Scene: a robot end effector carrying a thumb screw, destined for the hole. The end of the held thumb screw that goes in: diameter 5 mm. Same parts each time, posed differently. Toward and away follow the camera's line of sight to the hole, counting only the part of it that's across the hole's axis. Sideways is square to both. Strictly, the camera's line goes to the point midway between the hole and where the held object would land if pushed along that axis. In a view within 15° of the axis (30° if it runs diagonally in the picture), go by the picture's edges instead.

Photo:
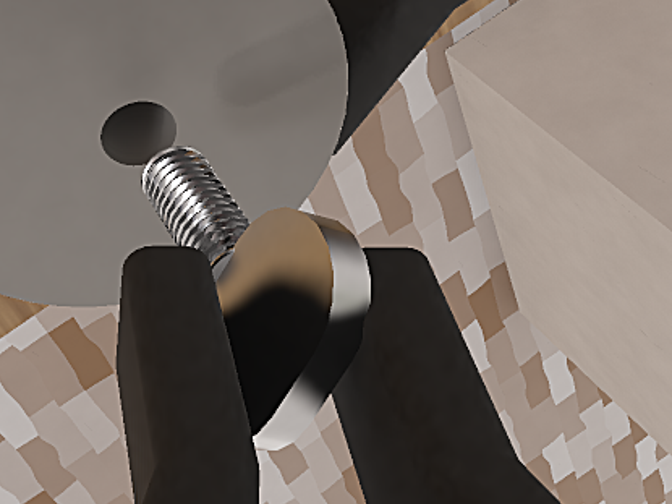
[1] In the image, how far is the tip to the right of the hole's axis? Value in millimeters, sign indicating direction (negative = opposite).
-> +1
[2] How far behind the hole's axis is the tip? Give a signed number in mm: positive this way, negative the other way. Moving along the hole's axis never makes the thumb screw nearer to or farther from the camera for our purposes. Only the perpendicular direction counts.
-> 0
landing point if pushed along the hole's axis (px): [154, 124]
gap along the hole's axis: 6 mm

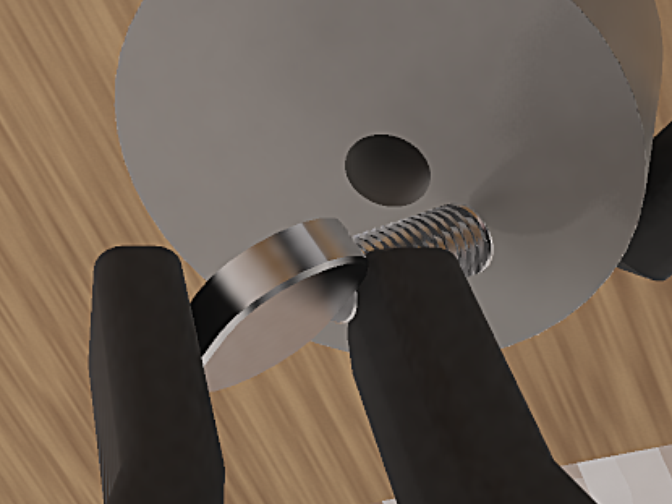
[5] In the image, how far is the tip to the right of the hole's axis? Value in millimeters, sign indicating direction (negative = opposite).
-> +6
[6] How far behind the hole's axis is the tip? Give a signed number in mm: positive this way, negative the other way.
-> +1
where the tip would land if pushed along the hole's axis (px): [472, 214]
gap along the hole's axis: 3 mm

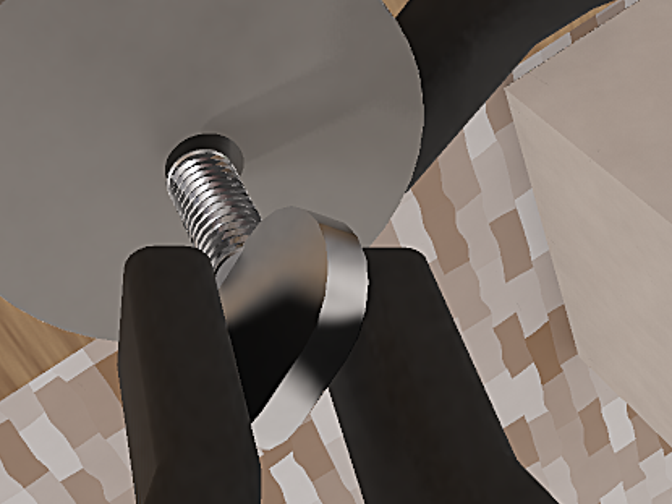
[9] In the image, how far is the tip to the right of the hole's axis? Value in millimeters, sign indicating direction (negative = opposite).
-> -1
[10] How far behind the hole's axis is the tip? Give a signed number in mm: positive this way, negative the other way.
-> -1
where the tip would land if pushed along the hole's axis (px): [192, 157]
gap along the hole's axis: 2 mm

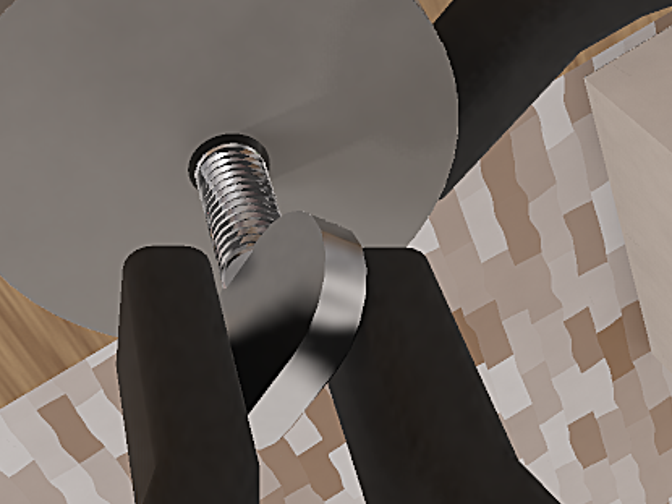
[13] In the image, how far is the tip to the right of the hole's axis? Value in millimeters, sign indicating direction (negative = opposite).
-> 0
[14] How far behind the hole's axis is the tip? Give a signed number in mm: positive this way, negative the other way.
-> 0
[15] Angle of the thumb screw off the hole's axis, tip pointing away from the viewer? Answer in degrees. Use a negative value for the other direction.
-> 0
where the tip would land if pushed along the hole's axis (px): [228, 167]
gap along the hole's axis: 0 mm

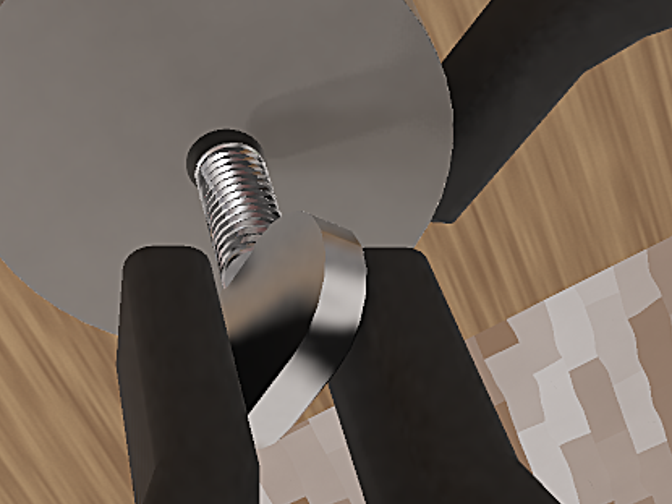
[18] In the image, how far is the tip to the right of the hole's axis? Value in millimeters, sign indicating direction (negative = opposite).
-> 0
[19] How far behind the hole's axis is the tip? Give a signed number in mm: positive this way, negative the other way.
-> -1
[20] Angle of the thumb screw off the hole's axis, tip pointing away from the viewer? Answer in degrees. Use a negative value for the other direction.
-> -7
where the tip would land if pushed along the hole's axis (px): [226, 147]
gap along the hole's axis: 3 mm

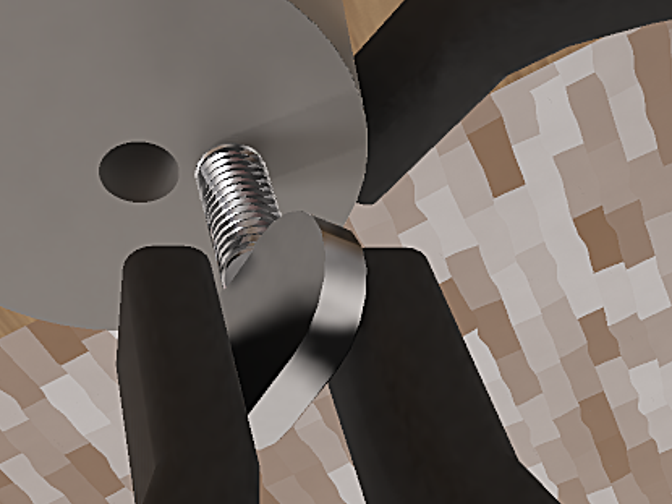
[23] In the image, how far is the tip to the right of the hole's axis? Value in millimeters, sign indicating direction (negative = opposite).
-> +6
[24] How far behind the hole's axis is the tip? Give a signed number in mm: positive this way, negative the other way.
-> -1
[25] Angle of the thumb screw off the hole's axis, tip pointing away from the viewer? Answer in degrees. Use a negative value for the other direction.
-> +5
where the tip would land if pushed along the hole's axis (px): [229, 165]
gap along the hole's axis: 0 mm

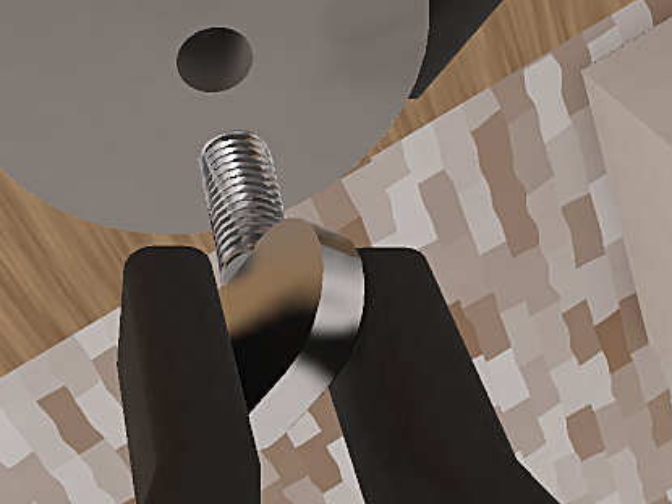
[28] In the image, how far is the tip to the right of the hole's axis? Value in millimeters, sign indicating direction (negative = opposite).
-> -1
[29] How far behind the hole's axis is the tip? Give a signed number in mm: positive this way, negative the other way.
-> +2
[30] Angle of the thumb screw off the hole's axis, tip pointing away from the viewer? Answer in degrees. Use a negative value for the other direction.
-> -5
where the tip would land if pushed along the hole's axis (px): [212, 81]
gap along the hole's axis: 10 mm

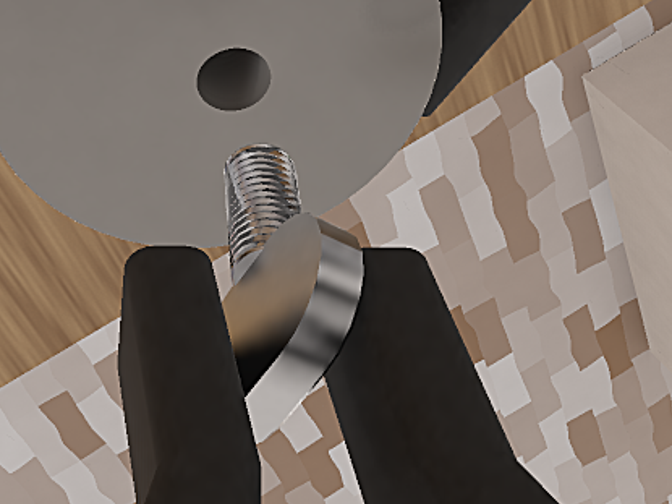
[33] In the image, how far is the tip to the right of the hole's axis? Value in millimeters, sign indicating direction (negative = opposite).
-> 0
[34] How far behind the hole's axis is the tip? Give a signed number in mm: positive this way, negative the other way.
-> 0
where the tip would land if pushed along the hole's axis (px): [231, 81]
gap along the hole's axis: 12 mm
